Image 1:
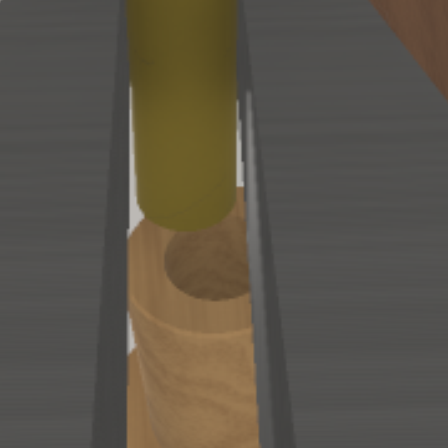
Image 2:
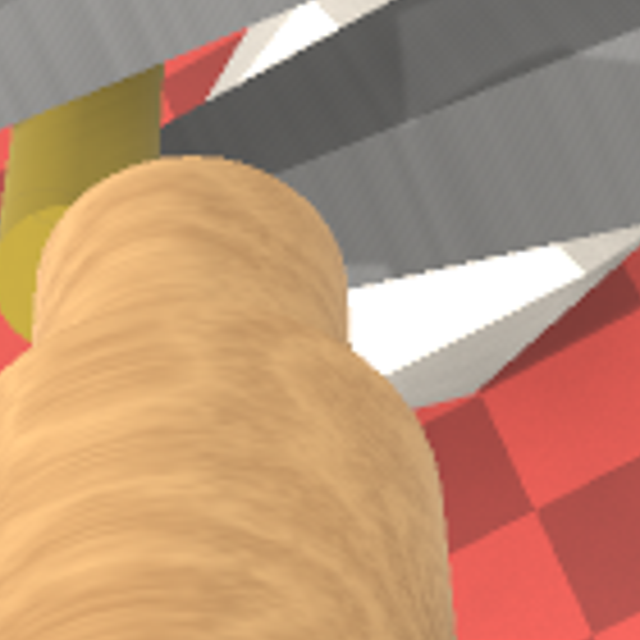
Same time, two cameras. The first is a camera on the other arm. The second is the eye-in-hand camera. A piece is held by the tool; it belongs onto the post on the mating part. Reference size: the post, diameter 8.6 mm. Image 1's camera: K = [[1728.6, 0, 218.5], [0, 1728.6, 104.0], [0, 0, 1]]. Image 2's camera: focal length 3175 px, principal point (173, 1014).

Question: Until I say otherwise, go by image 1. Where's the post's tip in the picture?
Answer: (186, 194)

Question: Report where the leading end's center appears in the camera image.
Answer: (218, 256)

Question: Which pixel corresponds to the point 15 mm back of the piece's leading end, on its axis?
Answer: (233, 363)

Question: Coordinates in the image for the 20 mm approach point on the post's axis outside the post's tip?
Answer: (190, 340)

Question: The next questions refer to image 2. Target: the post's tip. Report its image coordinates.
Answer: (72, 280)

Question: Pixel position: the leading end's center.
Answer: (191, 295)

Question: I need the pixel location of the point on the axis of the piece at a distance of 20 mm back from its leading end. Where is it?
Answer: (190, 509)

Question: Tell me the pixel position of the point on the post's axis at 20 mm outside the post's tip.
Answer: (54, 461)

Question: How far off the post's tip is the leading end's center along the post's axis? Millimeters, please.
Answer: 2 mm

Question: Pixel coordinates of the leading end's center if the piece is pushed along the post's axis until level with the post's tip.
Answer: (191, 283)

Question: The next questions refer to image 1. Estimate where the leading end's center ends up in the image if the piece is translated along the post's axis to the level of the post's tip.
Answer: (218, 244)

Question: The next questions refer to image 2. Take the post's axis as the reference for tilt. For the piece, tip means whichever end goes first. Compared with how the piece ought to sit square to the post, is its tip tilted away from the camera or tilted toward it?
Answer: Toward it

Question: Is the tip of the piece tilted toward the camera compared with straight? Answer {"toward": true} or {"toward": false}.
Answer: {"toward": true}

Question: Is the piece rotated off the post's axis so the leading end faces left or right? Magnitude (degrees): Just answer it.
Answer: left, 1°
